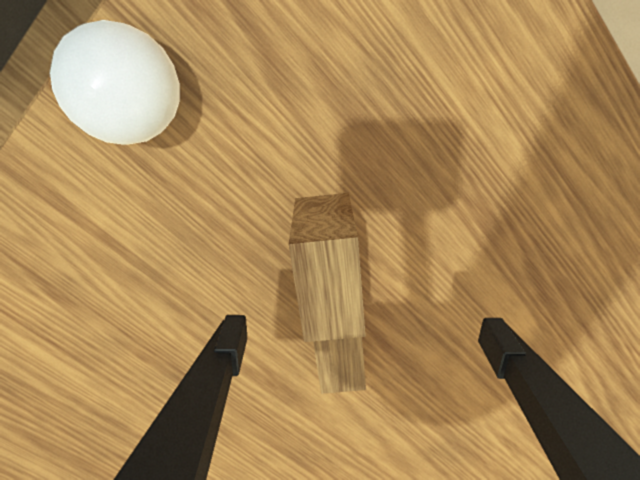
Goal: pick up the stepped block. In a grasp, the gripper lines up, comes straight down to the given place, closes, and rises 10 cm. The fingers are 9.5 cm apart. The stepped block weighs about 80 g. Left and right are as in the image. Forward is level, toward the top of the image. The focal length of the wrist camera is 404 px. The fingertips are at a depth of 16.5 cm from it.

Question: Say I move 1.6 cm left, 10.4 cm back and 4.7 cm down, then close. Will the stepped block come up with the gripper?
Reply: No

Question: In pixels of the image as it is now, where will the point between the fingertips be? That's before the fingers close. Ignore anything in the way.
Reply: (323, 414)
